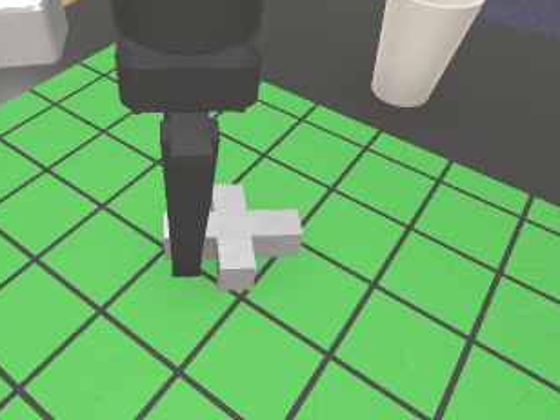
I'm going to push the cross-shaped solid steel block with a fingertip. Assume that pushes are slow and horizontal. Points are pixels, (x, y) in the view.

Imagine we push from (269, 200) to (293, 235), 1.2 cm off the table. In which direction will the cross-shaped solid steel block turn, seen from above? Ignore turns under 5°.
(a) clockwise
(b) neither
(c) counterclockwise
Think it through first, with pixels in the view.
In the view, it goes mostly down.
The center of mass is at (231, 234).
The push's line passes right of the center of mass.
Pushing down, right of the center of mass, turns it clockwise.
Answer: a
